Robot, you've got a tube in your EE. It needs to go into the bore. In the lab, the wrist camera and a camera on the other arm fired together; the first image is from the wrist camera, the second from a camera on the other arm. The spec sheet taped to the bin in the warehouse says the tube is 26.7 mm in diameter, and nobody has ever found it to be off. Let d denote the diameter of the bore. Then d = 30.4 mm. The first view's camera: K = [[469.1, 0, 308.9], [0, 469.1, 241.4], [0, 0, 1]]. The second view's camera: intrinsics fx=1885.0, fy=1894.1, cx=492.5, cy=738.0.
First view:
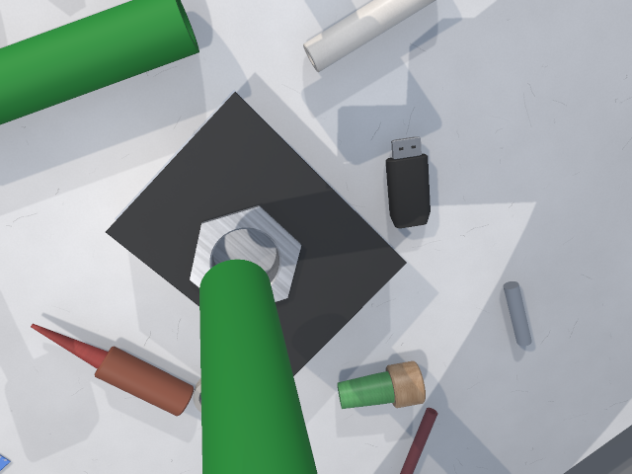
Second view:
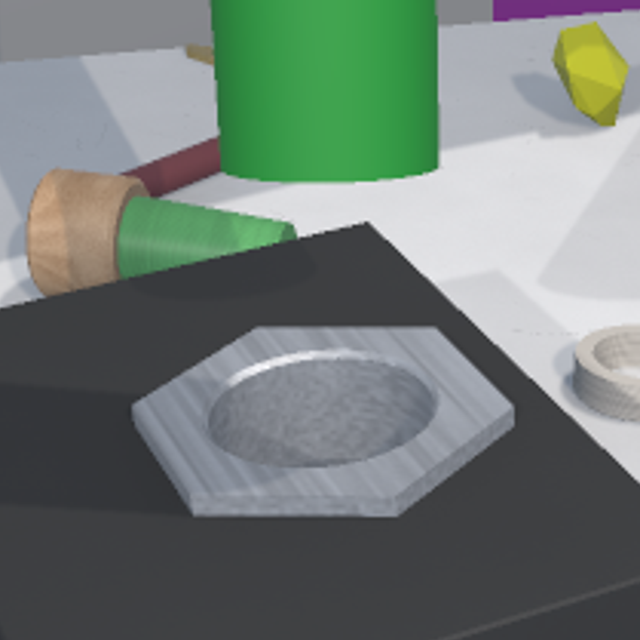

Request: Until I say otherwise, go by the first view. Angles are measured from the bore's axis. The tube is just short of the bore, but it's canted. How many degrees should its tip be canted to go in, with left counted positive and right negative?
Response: -2°
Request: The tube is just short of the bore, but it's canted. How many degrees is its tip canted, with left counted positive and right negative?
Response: +2°
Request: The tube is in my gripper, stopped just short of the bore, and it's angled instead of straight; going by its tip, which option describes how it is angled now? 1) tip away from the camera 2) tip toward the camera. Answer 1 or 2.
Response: 2
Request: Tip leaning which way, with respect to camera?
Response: Toward the camera.
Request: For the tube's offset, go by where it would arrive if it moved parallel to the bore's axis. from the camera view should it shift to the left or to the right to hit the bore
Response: to the right
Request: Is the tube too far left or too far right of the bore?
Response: left
